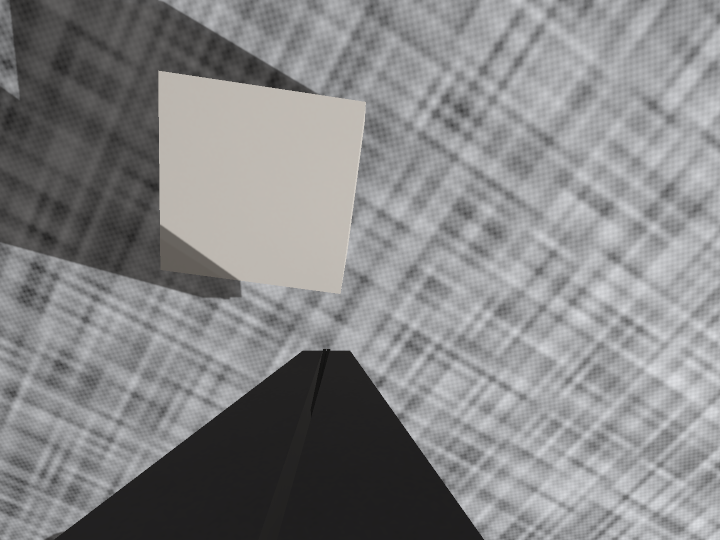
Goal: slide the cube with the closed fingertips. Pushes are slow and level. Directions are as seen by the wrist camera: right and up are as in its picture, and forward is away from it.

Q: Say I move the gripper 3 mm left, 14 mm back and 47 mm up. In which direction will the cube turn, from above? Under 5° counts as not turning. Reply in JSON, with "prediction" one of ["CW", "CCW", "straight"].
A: {"prediction": "CCW"}

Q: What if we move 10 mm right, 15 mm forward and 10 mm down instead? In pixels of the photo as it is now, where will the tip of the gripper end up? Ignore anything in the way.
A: (365, 388)

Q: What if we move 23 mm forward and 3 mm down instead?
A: (333, 361)
